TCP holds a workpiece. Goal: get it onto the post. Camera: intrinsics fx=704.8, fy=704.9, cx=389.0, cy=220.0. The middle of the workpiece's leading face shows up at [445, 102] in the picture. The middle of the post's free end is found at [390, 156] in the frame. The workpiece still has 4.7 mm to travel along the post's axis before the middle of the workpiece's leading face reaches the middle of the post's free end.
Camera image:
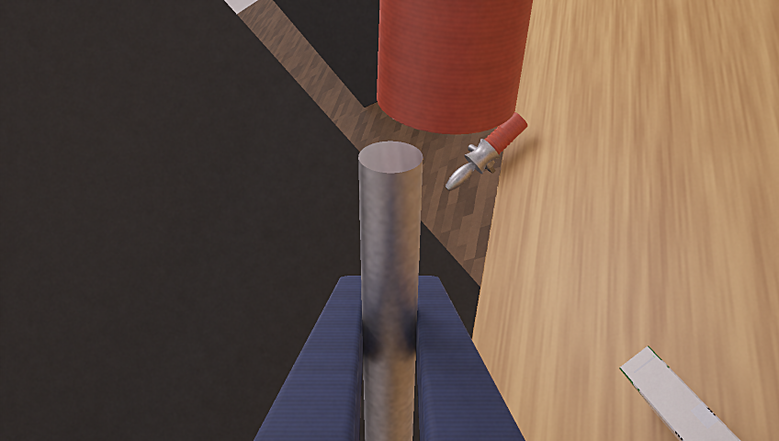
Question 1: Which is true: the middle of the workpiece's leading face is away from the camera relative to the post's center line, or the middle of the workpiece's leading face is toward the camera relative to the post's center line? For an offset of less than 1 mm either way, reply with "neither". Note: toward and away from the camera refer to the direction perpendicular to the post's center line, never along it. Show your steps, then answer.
Leading end at [445, 102], post at [390, 156]
Gap along the axis ≈ 4.7 mm
Pushed straight on, it lands at [443, 142]
Its miss has a component of 15.8 px away from the camera
Scale that way ≈ 4.6 px/mm
Offset = 15.8 / 4.6 = 3.4 mm
=> Away
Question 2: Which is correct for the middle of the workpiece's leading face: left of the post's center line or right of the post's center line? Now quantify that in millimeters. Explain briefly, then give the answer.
Leading end at [445, 102], post at [390, 156]
Gap along the axis ≈ 4.7 mm
Pushed straight on, it lands at [443, 142]
Its miss has a component of 52.4 px right
Scale that way ≈ 9.48 px/mm
Offset = 52.4 / 9.48 = 5.5 mm
=> Right, 5.5 mm
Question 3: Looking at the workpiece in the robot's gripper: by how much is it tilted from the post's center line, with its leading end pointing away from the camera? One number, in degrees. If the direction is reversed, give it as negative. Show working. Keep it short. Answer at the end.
Leading end at [445, 102]
10 mm back along its center line: [454, 6]
If it were straight, that would be at [451, 6]
The difference has a component of 0.6 px toward the camera
At about 3.35 px/mm, that's 0.6 / 3.35 = 0.2 mm
Its back end leans asin(0.2 / 10) = 1° that way, so its leading end points away from the camera
=> 1
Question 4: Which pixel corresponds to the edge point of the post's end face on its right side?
[422, 157]
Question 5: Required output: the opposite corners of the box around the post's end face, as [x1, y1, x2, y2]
[358, 141, 422, 173]
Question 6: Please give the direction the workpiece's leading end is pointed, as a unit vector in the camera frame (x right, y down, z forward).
[-0.04, 0.81, 0.59]
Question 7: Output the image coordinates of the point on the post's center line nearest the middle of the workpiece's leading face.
[390, 115]
